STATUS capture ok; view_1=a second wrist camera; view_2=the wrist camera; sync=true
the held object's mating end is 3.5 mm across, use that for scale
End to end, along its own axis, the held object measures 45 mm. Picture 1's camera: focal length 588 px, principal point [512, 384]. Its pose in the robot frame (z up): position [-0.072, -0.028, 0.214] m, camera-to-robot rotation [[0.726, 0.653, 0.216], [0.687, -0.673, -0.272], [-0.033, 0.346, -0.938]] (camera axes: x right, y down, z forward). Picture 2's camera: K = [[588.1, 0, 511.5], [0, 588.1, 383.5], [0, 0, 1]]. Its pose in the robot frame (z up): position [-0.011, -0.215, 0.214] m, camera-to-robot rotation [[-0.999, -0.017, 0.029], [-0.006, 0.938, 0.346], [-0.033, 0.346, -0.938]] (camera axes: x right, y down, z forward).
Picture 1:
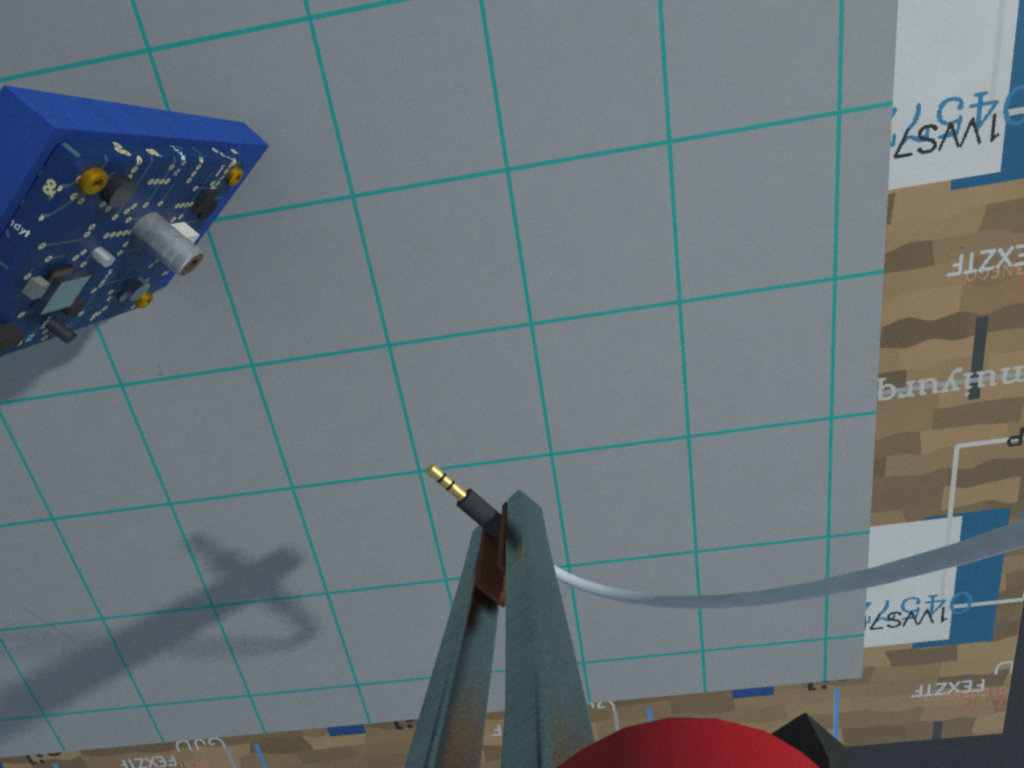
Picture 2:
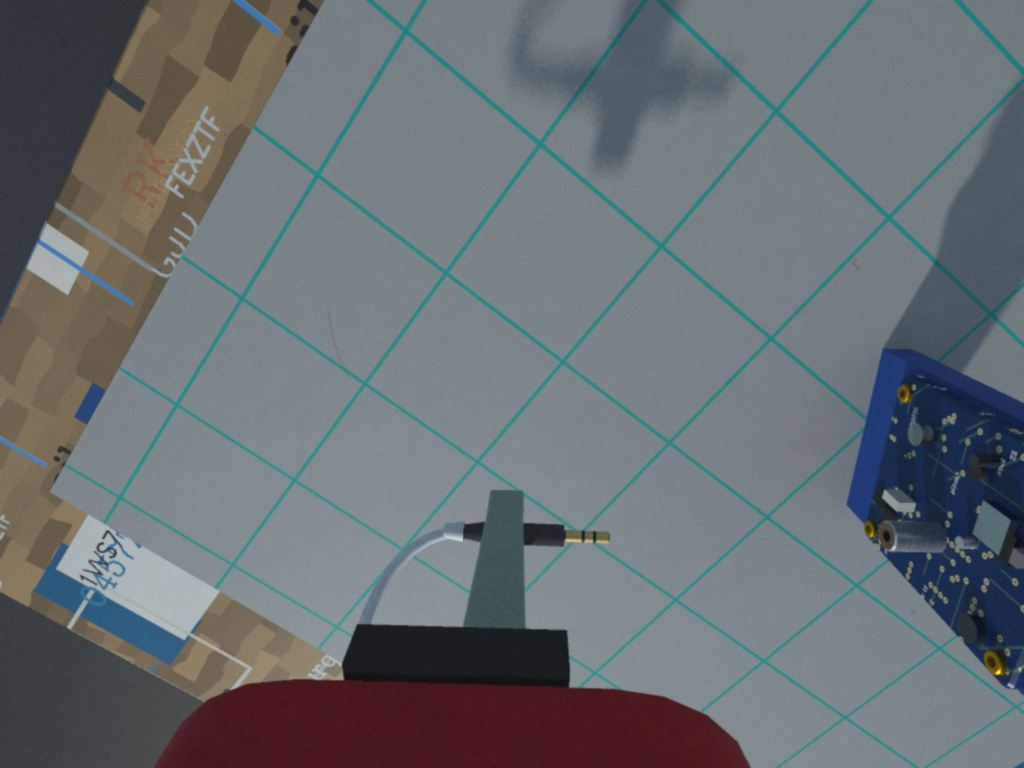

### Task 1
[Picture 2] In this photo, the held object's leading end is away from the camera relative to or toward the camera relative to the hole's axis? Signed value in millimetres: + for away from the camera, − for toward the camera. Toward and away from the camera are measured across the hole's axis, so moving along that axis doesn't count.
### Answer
-3.0
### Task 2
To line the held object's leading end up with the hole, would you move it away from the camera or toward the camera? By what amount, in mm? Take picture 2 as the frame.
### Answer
Away, 3.0 mm
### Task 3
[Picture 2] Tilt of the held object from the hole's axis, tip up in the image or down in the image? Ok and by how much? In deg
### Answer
Down, 1°
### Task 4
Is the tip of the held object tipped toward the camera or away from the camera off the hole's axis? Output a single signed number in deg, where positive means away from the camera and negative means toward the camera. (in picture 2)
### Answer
+1
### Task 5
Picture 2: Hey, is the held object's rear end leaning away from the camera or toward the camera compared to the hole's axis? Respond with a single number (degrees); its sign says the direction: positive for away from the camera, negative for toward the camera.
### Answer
-1
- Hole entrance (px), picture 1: [192, 264]
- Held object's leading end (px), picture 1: [429, 467]
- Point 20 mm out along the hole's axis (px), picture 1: [252, 314]
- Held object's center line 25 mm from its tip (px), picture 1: [490, 519]
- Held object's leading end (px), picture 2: [609, 537]
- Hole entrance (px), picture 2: [886, 535]
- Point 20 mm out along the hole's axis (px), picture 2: [820, 534]
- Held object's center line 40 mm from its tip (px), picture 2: [478, 532]
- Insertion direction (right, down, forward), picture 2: [1.00, 0.02, -0.03]
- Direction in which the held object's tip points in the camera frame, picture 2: [1.00, 0.04, -0.02]
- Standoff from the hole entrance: 85.3 mm
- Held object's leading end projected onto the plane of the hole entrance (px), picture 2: [893, 544]
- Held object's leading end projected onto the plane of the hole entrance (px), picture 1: [184, 265]
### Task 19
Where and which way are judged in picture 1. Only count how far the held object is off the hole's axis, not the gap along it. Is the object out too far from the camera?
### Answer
No
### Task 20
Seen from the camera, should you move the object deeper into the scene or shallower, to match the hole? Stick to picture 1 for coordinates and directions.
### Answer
Deeper
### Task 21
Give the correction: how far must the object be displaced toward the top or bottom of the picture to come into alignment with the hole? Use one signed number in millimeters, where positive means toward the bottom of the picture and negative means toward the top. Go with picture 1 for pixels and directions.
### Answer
-1.5 mm
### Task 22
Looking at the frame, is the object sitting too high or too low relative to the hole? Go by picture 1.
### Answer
Too low
